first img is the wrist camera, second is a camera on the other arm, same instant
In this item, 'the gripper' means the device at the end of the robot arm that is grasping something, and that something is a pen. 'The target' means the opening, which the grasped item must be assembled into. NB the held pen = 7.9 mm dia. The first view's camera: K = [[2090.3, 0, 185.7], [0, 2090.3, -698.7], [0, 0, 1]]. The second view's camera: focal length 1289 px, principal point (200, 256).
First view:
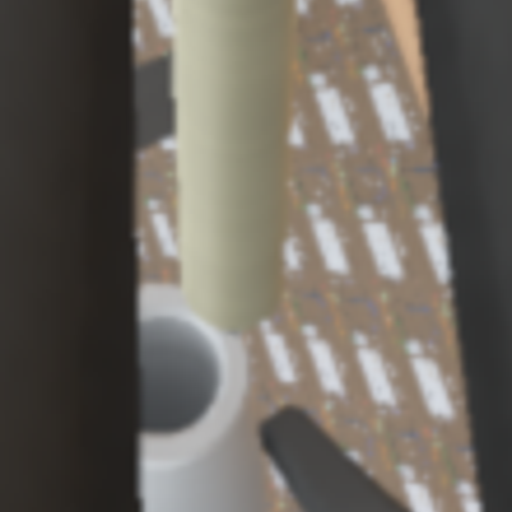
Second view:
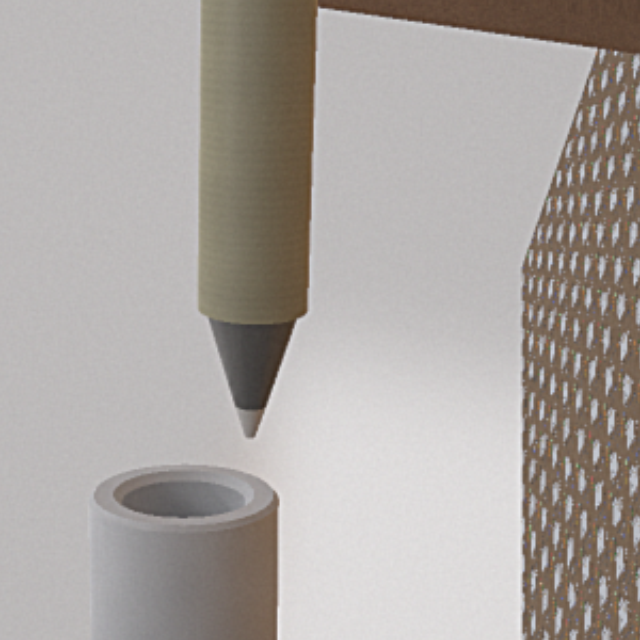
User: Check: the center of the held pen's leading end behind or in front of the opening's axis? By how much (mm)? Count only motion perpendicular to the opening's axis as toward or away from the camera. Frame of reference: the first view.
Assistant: 0.8 mm in front

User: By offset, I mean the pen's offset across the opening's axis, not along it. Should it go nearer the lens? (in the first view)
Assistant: No

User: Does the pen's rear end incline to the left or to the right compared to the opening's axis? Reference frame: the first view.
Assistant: right

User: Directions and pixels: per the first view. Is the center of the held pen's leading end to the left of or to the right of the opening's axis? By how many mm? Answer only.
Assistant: 5.9 mm right

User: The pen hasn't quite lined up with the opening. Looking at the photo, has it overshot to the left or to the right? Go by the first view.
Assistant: It has overshot to the right.

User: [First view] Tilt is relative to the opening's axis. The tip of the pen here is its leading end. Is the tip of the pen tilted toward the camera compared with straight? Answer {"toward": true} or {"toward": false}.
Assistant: {"toward": false}

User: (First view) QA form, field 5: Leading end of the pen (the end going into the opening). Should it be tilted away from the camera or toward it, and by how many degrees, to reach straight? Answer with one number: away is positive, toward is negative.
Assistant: -4°
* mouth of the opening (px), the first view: (161, 370)
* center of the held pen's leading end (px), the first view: (232, 334)
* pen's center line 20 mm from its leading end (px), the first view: (233, 212)
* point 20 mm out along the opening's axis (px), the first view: (141, 238)
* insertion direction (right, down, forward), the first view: [0.07, 0.80, 0.60]
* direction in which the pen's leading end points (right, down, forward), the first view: [0.01, 0.76, 0.65]
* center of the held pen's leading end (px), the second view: (249, 436)
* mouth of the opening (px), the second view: (183, 492)
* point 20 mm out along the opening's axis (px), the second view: (183, 233)
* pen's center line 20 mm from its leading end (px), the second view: (255, 165)
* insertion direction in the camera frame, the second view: [0.00, 0.99, 0.16]
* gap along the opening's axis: 5.5 mm
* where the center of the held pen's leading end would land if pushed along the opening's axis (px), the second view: (249, 508)
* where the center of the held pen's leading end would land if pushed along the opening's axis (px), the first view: (236, 369)

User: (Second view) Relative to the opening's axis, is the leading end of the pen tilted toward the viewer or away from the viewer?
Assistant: away

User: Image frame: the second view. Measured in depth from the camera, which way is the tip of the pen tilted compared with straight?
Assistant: Away from the camera
